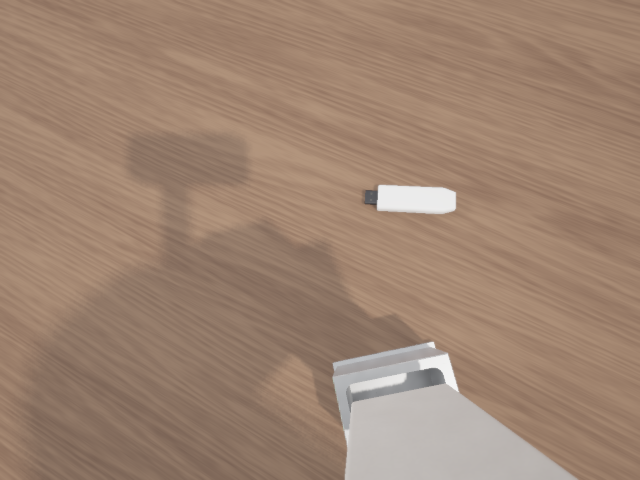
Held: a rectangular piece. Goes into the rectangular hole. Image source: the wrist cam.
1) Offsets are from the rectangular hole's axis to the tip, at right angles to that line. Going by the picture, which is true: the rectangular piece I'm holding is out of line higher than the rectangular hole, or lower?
lower
